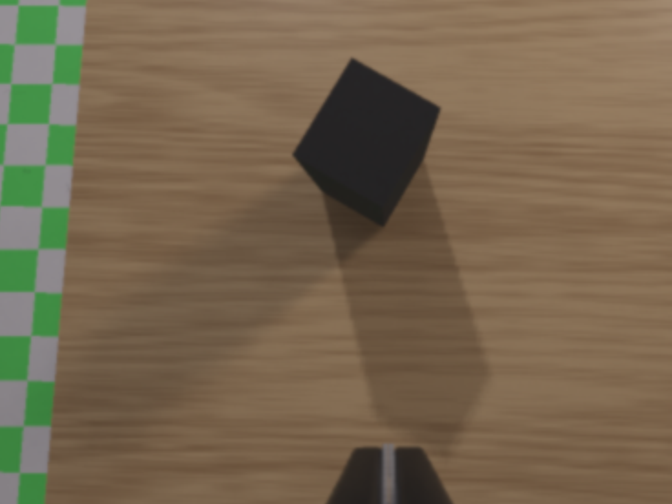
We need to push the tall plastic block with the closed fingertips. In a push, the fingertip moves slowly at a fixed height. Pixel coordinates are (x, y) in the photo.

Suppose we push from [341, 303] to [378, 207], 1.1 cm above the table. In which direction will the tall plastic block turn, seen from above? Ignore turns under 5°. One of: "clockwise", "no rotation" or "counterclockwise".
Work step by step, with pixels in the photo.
In the photo, it goes mostly up.
The center of mass is at [370, 157]. Projected to the push's height, it's at [372, 171].
The push's line passes right of the center of mass.
Pushing up, right of the center of mass, turns it counterclockwise.
Answer: counterclockwise
